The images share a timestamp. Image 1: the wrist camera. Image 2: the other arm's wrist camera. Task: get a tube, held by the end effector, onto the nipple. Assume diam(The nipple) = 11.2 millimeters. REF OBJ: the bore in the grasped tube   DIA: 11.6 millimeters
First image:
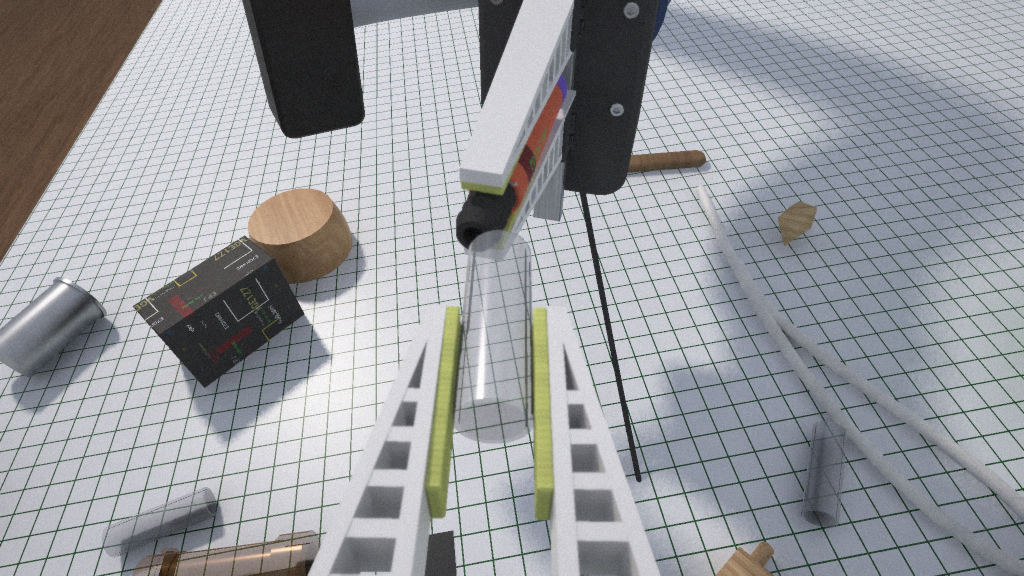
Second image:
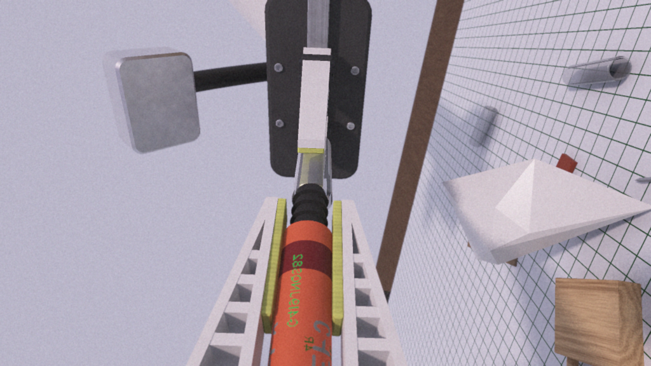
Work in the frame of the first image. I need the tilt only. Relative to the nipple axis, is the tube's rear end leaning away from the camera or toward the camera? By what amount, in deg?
Toward, 5 deg

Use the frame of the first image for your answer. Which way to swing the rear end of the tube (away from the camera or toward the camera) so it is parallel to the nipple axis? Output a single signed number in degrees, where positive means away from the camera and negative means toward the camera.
+5
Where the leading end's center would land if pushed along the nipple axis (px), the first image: (504, 243)
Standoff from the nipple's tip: 4 mm
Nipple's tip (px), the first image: (474, 237)
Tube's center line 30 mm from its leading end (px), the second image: (314, 160)

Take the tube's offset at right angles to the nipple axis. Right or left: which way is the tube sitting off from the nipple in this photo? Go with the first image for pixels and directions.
right

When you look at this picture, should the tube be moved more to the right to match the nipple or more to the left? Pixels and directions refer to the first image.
left
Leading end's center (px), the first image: (499, 253)
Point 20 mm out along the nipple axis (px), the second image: (313, 153)
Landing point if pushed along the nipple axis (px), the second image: (311, 208)
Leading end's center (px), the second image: (312, 200)
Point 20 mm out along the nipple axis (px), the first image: (445, 298)
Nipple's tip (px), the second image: (310, 193)
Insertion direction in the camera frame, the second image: [-0.02, 0.69, -0.72]

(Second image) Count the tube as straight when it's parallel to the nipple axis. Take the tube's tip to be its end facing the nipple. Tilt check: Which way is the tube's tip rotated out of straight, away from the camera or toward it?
The tip is rotated 14° toward the camera.

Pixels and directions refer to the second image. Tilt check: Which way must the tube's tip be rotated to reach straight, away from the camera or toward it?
The tip must be rotated 14° away from the camera.

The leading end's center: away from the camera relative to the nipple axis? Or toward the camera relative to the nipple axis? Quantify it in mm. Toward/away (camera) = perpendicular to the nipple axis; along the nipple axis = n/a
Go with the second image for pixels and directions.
Away, 7 mm

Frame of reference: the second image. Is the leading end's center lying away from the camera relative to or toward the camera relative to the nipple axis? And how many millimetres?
Away, 7 mm
